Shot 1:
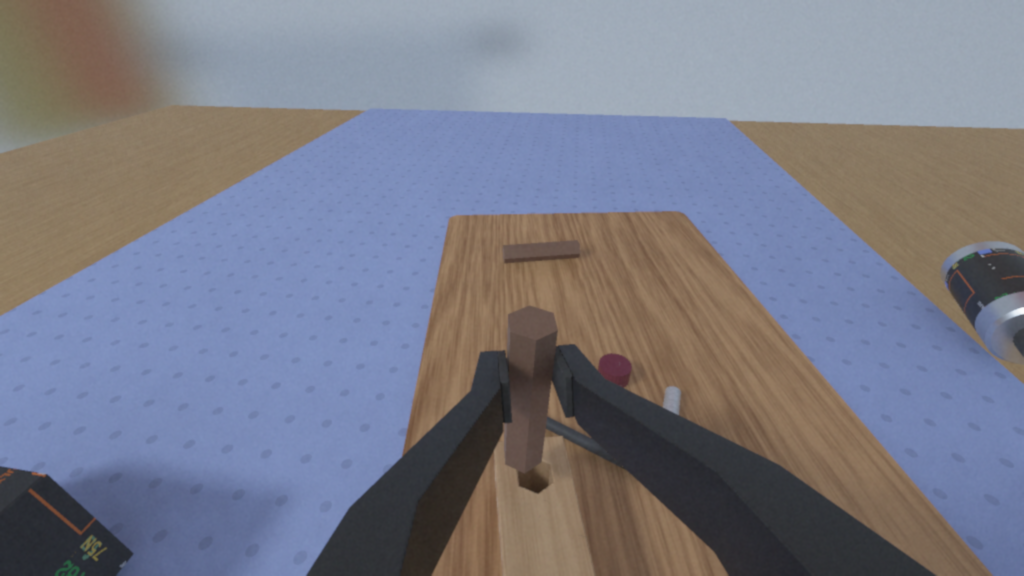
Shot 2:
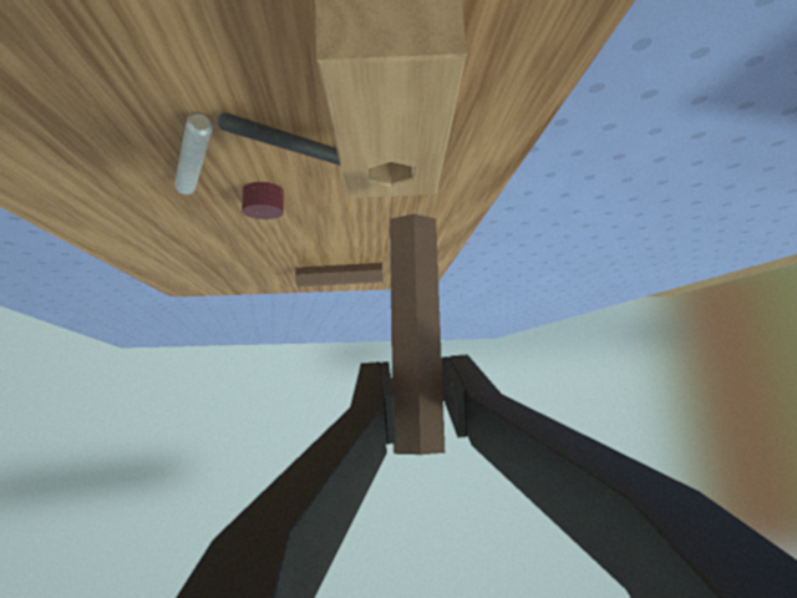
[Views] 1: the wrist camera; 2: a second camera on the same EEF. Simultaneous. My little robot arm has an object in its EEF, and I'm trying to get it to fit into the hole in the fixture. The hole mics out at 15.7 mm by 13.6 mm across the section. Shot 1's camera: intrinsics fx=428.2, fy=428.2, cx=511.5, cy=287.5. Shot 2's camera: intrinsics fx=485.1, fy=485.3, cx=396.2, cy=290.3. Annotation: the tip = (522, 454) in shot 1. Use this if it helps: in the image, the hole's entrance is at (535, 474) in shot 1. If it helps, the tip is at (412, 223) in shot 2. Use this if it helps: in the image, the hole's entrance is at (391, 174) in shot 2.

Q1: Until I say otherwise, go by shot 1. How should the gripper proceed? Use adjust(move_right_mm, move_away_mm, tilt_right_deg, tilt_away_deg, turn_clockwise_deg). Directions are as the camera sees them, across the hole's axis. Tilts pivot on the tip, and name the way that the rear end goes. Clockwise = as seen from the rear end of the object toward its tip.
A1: adjust(5.1, 2.4, -2, 1, -1)
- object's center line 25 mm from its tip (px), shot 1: (525, 410)
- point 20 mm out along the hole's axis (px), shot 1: (536, 443)
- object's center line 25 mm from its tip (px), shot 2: (414, 307)
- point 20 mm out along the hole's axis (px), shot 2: (394, 237)
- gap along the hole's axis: 0.016 m
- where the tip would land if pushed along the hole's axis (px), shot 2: (408, 171)
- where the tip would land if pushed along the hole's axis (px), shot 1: (522, 479)
